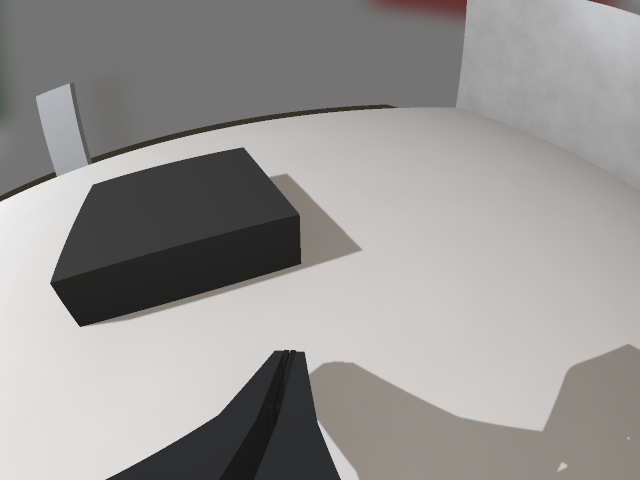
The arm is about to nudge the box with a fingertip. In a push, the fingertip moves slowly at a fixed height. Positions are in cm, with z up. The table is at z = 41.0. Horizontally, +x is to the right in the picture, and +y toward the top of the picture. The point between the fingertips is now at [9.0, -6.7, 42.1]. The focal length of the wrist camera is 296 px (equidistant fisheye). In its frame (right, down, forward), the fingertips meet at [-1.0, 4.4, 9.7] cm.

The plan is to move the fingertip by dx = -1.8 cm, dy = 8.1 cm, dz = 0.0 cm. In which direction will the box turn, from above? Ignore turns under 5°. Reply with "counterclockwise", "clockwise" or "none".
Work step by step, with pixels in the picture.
The push goes from [290, 366] to [268, 233].
In the picture, it goes mostly up.
The center of mass is at [171, 216]. Projected to the push's height, it's at [173, 222].
The push's line passes right of the center of mass.
Pushing up, right of the center of mass, turns it counterclockwise.
Answer: counterclockwise

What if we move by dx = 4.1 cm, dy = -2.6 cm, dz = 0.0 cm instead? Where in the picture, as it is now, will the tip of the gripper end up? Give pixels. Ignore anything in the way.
[417, 431]
